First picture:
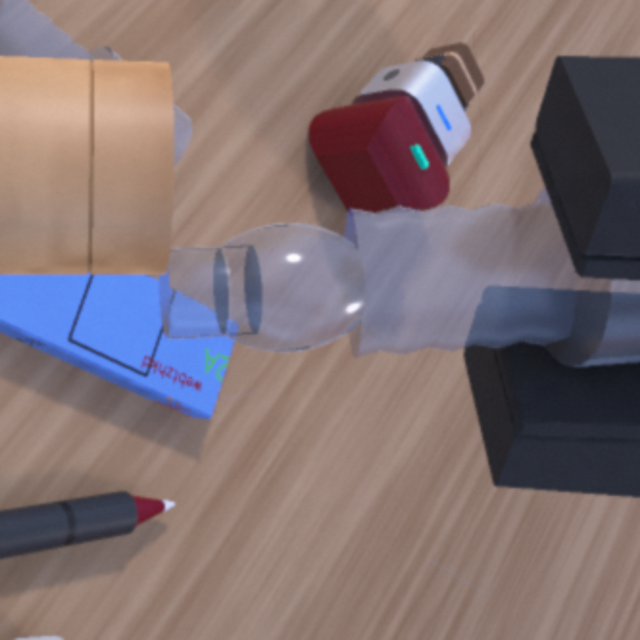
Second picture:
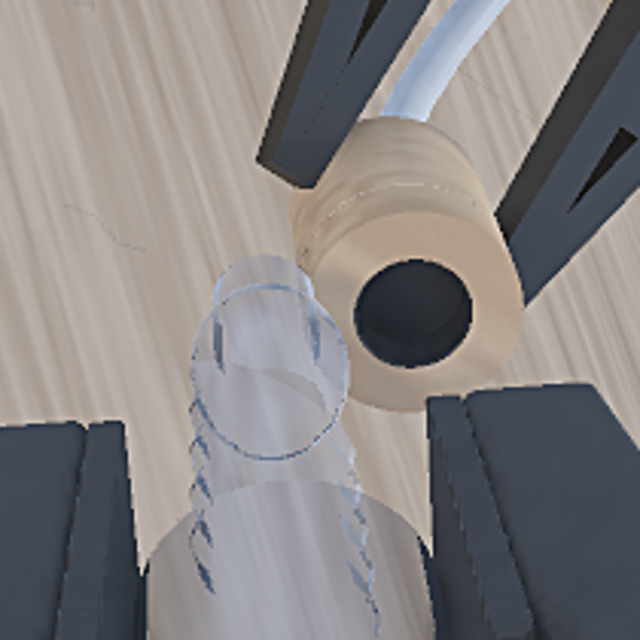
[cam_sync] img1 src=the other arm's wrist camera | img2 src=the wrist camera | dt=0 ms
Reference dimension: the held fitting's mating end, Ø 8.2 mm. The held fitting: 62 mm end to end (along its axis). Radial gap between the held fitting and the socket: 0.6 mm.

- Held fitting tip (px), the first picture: (164, 294)
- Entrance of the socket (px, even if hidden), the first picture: (165, 169)
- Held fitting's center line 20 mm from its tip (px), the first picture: (375, 282)
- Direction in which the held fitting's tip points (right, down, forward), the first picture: [-0.96, 0.04, -0.26]
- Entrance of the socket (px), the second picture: (413, 314)
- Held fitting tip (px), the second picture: (263, 297)
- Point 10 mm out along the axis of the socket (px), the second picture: (427, 369)
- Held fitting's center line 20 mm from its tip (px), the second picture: (274, 432)
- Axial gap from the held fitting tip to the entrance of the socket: 0 mm
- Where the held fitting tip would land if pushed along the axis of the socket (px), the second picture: (263, 294)
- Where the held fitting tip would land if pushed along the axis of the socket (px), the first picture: (159, 294)

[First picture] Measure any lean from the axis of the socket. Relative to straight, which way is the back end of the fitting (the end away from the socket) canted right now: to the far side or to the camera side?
Far side

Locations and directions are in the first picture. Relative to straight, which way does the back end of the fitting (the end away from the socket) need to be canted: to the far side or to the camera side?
Camera side

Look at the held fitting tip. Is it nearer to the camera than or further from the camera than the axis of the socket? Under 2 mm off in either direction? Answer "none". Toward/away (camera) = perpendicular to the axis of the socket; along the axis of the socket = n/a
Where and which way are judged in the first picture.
Further

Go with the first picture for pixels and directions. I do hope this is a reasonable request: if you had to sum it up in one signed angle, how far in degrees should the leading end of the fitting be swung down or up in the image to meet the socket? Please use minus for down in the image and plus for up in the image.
+2.9°

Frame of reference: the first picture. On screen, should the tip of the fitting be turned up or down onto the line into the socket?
up
